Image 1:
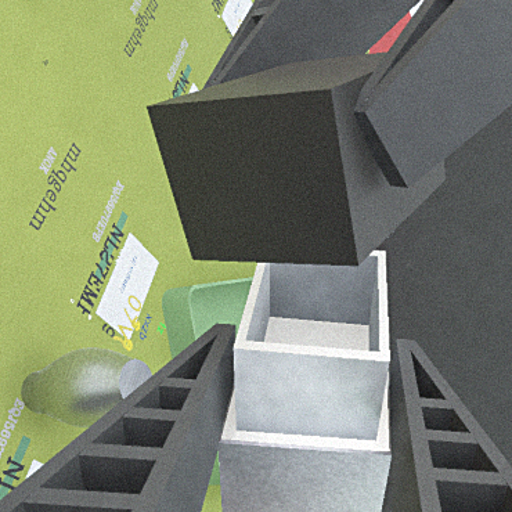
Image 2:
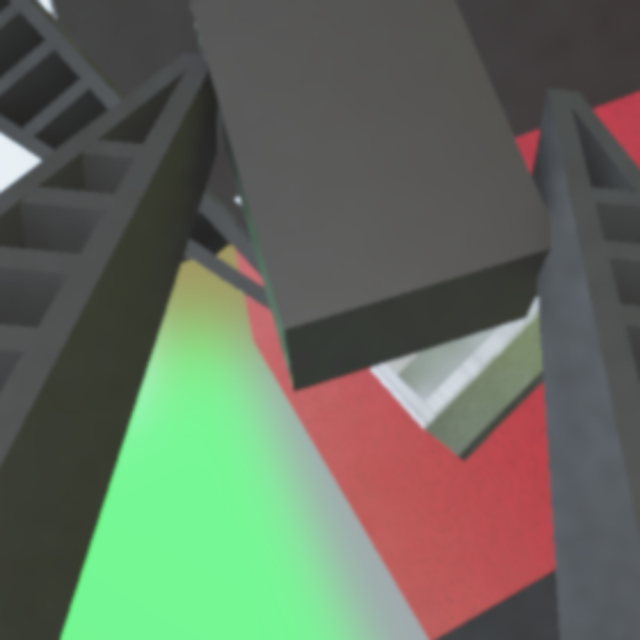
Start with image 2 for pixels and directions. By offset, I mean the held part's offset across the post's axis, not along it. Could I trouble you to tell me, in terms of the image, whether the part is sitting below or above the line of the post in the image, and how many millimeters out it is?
Below, 3.9 mm
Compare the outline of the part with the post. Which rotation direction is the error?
Clockwise
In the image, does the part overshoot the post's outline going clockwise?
Yes.
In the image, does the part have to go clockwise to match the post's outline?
No.
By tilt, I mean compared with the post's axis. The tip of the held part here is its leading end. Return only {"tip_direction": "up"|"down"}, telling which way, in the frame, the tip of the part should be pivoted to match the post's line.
{"tip_direction": "up"}
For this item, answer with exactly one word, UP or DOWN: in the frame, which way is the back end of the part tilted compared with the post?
UP
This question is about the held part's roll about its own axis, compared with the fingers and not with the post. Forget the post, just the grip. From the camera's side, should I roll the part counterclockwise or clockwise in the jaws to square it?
clockwise
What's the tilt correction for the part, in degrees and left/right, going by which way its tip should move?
15.7° right
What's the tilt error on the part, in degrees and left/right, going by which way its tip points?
15.7° left
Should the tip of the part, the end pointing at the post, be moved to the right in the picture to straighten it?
Yes
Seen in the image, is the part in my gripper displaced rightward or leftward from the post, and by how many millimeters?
Rightward, 2.0 mm
